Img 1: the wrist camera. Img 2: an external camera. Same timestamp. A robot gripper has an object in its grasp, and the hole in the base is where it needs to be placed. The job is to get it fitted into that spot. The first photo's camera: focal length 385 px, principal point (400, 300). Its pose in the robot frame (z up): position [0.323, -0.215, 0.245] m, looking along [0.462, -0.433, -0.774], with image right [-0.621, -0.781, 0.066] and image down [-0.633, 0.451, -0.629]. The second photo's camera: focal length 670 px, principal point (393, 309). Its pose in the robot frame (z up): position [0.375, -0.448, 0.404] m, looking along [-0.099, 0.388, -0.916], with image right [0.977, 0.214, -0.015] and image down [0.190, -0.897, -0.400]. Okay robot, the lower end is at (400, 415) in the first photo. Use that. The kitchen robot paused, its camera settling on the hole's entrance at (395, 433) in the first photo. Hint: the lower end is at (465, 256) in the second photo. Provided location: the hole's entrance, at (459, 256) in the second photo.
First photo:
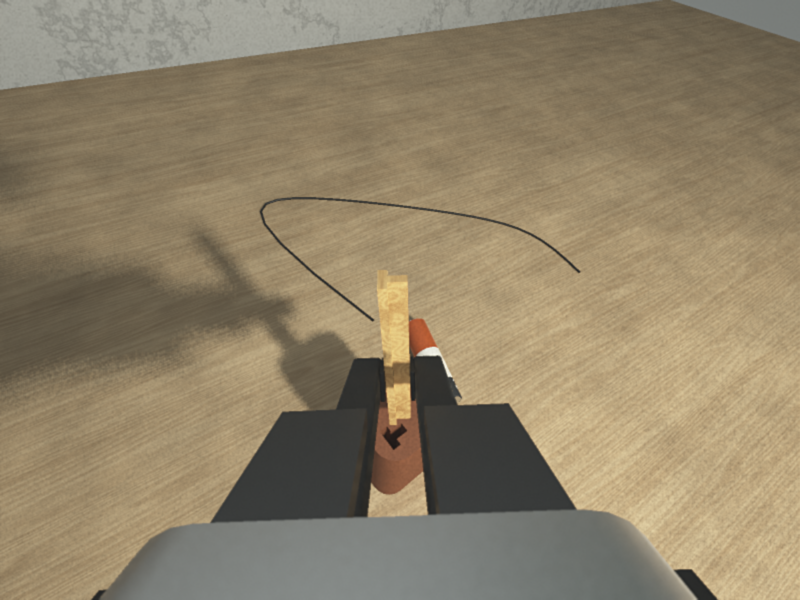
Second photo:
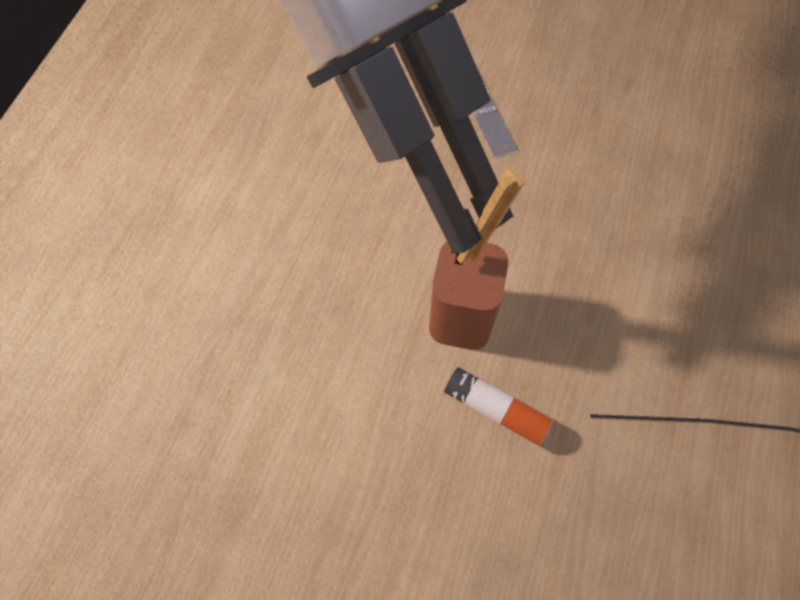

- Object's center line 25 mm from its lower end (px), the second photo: (477, 236)

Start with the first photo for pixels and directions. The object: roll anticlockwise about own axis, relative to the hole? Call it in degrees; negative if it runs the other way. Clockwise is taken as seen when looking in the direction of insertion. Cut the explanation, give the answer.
-37.3

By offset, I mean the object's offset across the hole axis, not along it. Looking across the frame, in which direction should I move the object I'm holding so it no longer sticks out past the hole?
To the left.
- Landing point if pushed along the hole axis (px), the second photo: (463, 264)

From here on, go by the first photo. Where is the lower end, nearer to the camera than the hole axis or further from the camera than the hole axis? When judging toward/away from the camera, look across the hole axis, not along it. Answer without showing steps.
Further
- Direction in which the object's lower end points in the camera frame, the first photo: [0.03, 0.74, 0.68]
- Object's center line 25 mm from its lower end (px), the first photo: (398, 383)
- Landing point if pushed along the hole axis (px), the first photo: (398, 422)

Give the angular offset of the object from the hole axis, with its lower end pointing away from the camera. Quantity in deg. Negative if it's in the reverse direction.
-7.5

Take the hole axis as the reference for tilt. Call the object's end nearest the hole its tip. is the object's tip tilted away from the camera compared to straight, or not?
no

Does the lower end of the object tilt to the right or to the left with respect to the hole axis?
Right

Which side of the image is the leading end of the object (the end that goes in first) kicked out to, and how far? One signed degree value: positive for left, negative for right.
-6.7°
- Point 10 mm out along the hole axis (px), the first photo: (396, 425)
